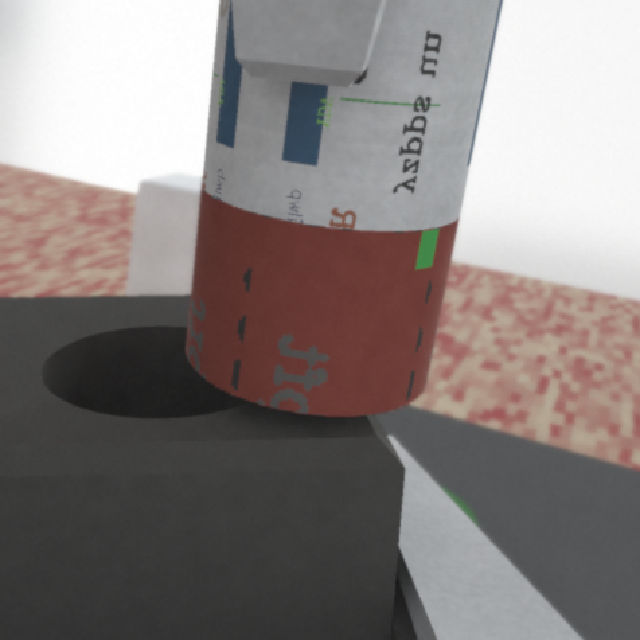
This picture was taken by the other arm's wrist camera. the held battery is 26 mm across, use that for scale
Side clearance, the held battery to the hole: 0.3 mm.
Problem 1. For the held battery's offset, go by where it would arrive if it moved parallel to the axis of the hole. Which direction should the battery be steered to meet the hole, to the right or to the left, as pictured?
It should be steered to the left.
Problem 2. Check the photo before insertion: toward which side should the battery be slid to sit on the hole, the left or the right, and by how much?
The left, 16 mm
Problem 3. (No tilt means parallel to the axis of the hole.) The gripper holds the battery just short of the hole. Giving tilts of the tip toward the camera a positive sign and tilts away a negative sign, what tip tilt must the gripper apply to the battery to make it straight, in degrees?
+2°
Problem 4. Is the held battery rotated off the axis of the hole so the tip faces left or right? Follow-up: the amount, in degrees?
Left, 5°
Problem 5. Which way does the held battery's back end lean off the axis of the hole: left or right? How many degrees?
Right, 5°
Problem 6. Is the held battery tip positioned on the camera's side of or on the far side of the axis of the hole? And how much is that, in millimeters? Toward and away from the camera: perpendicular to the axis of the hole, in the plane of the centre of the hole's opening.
Camera's side, 3 mm
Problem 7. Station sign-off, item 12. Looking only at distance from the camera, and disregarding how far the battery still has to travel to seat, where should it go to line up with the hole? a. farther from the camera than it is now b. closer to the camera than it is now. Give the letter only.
a
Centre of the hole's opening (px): [159, 366]
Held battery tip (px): [304, 362]
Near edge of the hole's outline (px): [148, 418]
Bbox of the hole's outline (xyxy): [41, 326, 277, 418]
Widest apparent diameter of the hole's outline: 236 px
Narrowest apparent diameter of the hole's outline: 92 px
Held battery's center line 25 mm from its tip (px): [337, 132]
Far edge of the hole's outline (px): [168, 326]
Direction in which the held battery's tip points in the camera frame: [-0.08, 0.93, 0.35]
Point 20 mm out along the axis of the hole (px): [157, 192]
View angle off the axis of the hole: 67°
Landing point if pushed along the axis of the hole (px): [303, 379]
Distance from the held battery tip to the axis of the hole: 16 mm
